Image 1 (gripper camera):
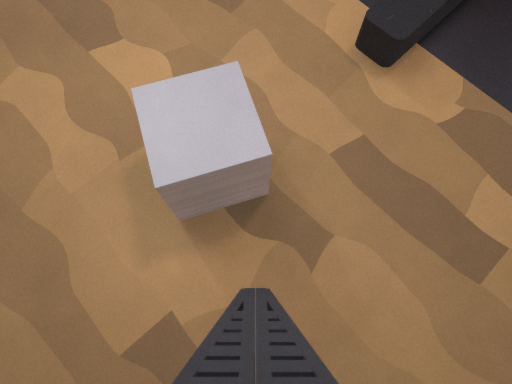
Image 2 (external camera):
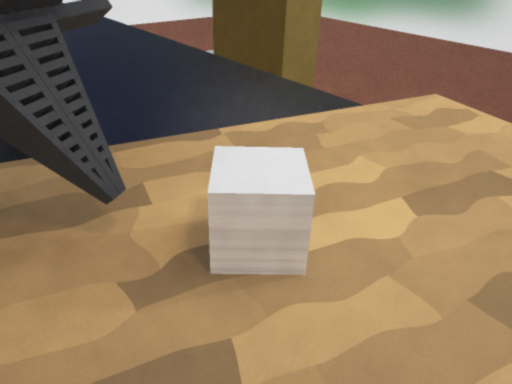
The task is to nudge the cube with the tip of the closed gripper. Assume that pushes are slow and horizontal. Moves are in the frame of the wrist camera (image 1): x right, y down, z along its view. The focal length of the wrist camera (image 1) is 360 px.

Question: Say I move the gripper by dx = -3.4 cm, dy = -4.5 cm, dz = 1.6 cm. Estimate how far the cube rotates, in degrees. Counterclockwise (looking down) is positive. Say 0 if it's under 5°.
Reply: -41

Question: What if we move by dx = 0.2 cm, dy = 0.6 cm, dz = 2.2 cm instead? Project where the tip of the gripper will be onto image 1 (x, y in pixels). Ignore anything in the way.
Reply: [259, 293]

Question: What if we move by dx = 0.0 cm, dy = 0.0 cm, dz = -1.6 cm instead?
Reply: [255, 313]

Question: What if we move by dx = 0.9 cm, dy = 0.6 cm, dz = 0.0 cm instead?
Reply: [285, 315]

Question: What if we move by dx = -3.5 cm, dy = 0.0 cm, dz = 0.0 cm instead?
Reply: [138, 295]
